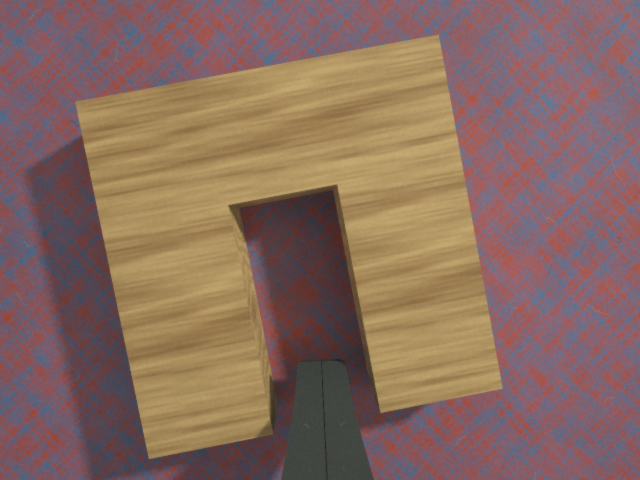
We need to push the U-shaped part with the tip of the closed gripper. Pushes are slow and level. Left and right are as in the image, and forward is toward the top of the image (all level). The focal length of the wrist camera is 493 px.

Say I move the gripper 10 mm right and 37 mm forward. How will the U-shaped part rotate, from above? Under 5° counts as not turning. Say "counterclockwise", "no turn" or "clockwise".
counterclockwise

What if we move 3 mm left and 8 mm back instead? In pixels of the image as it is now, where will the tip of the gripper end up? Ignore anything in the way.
[307, 404]

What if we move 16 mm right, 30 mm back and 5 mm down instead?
[377, 474]

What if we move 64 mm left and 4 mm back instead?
[71, 388]

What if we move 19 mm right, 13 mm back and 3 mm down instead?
[392, 416]

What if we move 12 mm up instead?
[322, 388]
